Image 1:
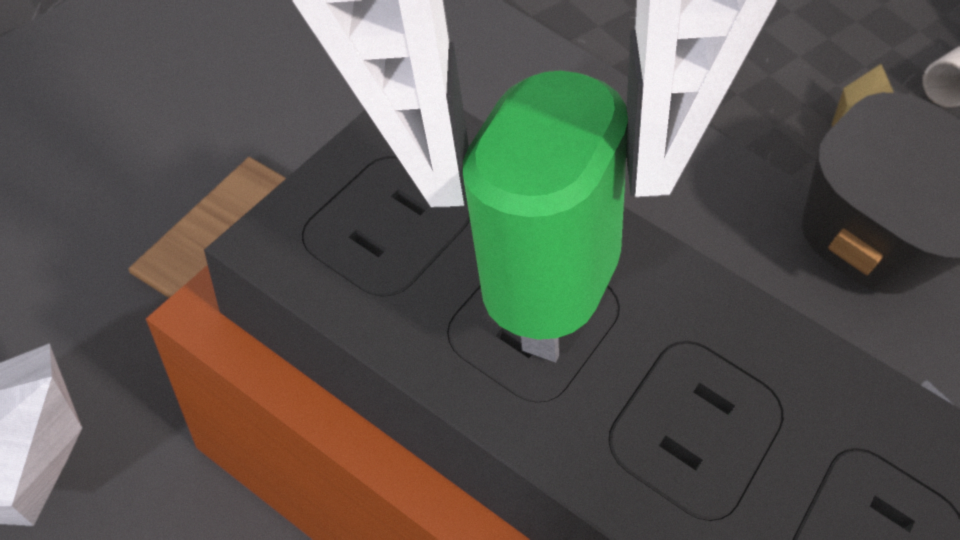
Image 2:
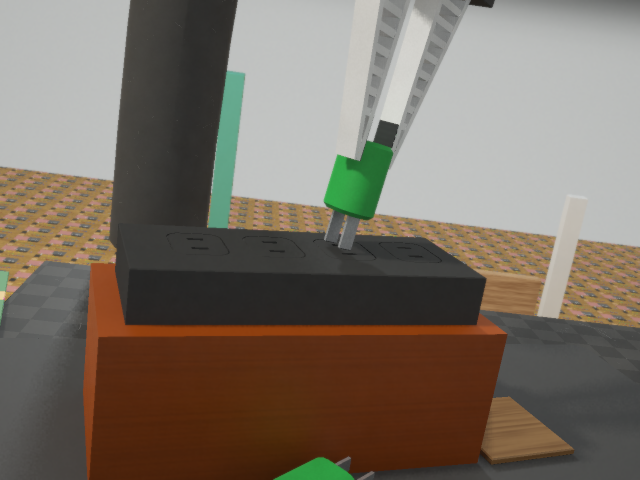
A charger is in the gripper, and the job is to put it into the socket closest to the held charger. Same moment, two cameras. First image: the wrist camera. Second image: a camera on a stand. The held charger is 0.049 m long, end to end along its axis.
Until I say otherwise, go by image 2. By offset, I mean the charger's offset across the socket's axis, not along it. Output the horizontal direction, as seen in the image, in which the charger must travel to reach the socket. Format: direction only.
right
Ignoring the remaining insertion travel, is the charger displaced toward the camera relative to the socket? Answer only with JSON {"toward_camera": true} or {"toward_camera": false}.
{"toward_camera": true}
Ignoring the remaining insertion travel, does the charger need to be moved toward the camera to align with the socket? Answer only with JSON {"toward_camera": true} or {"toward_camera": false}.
{"toward_camera": false}
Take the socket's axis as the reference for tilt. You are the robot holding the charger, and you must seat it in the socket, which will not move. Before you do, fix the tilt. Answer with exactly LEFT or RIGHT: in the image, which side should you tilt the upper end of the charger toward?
LEFT
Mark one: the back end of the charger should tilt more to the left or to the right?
left
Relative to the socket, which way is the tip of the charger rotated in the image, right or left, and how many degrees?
Left, 8 degrees
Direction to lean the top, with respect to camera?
Toward the camera.
